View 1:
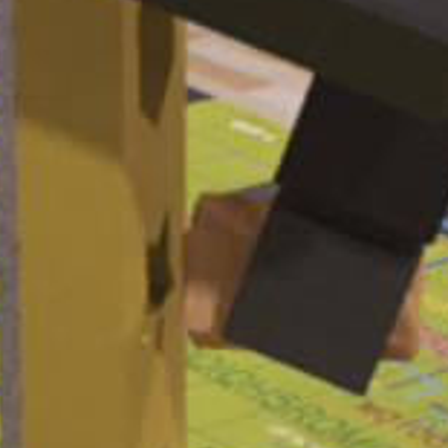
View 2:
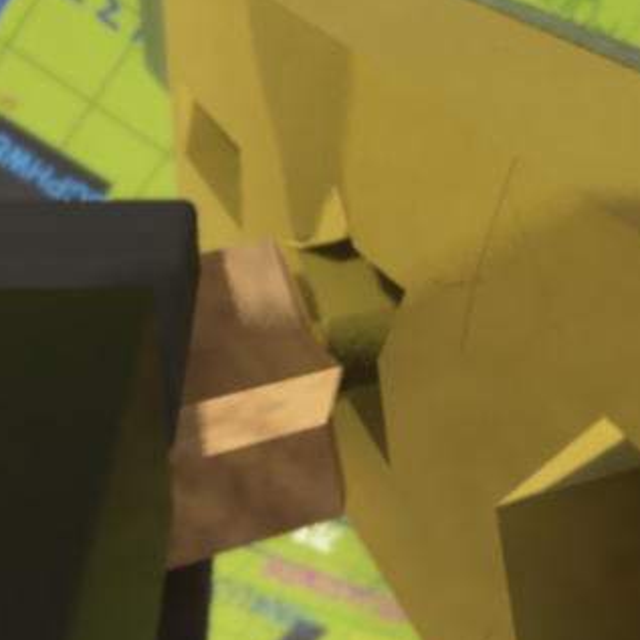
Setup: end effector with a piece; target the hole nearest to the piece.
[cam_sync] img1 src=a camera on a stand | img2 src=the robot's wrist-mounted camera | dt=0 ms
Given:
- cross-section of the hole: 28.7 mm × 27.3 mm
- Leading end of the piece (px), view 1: (188, 272)
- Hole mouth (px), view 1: (158, 291)
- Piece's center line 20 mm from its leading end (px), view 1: (299, 279)
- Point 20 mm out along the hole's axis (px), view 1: (269, 300)
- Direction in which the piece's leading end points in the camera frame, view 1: [-0.97, -0.05, 0.26]
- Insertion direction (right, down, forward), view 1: [-0.95, -0.06, 0.30]
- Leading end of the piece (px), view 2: (306, 377)
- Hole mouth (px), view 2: (339, 313)
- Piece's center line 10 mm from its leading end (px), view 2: (214, 401)
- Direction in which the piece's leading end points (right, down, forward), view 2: [0.94, -0.24, 0.25]
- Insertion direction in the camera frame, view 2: [0.94, -0.20, 0.28]
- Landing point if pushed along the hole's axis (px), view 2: (343, 369)
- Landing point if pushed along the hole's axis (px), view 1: (165, 270)
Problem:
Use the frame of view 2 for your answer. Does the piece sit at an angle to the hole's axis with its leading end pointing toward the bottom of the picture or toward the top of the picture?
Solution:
Up
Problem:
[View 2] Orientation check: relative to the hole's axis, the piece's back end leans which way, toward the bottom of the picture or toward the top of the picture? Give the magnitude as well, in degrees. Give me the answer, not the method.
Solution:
2 deg down
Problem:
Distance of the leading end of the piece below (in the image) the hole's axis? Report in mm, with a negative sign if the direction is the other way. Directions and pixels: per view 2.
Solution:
5.9
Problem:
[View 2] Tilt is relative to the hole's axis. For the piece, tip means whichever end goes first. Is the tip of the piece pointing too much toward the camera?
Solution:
Yes
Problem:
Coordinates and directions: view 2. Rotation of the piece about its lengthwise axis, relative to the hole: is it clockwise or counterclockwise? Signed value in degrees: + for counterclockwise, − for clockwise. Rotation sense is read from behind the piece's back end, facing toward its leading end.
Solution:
3
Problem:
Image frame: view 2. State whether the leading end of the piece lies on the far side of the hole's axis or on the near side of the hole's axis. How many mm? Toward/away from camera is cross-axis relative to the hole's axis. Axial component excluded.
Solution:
2.0 mm to the far side
